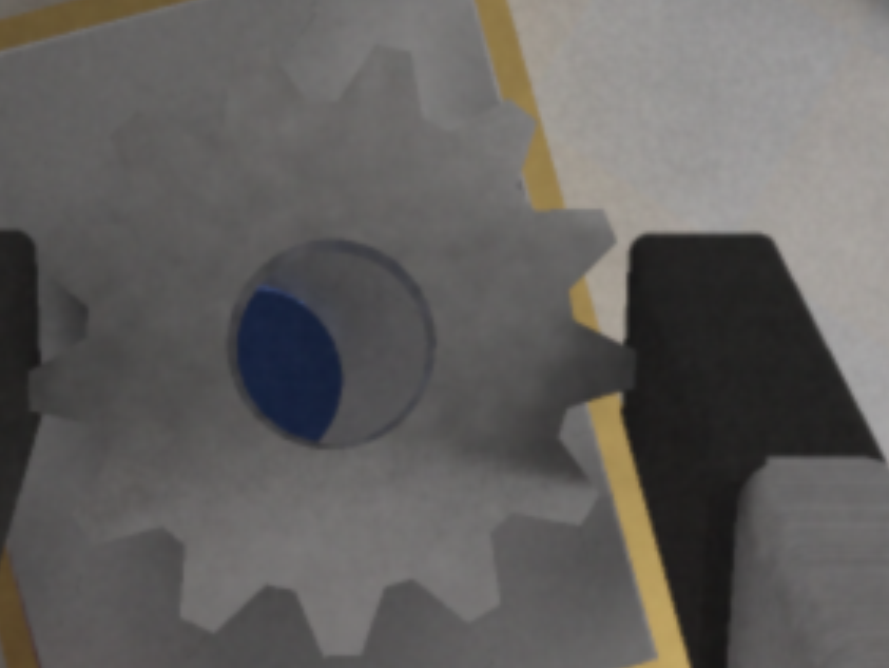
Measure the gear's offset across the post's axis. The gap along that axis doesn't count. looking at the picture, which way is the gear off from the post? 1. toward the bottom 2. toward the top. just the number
2
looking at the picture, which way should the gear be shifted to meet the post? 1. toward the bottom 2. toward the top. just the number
1
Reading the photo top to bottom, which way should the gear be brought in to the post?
Toward the bottom
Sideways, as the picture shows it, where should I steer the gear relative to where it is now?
Further left
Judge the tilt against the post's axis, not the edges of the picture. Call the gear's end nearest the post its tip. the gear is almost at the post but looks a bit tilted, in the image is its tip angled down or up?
its tip is angled down.
